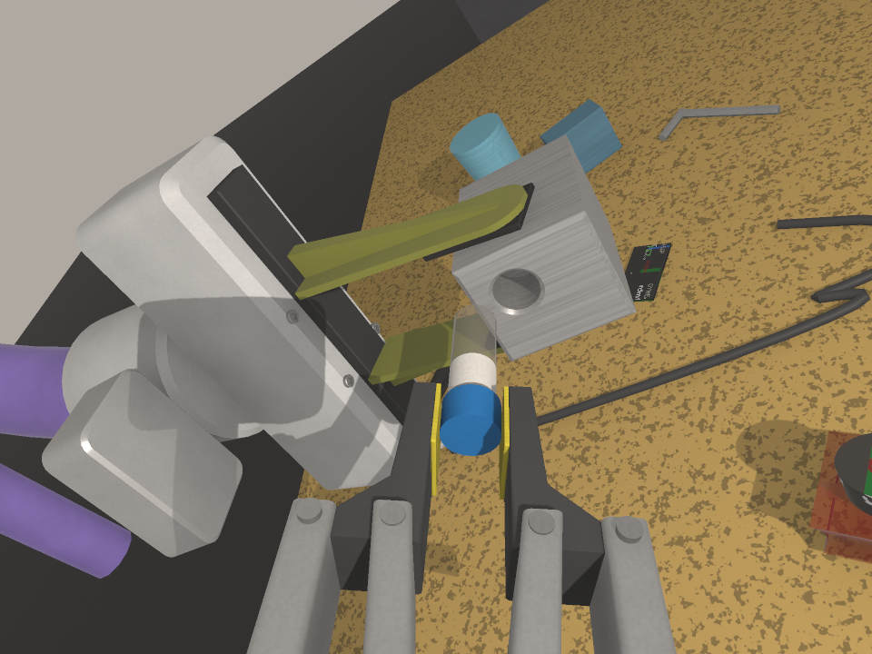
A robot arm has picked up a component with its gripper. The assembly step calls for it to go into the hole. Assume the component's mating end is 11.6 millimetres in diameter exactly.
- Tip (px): x=475, y=319
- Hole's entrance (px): x=516, y=292
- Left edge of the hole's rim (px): x=492, y=292
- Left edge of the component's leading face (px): x=456, y=319
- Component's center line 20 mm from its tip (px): x=473, y=369
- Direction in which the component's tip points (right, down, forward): [0.07, -0.63, 0.77]
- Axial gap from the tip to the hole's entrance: 10.2 mm
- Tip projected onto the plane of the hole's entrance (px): x=475, y=298
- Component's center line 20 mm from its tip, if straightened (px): x=473, y=366
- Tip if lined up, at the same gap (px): x=517, y=313

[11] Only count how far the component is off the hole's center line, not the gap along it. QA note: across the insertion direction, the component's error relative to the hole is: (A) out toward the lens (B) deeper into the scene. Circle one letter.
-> B

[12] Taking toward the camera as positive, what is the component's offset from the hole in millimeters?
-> -2.1 mm

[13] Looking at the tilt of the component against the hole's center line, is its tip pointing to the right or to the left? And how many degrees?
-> 0°

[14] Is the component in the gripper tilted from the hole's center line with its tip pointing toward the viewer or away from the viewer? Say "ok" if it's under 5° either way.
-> ok

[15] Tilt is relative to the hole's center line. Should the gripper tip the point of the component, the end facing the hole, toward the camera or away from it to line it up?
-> Away from it
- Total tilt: 2°
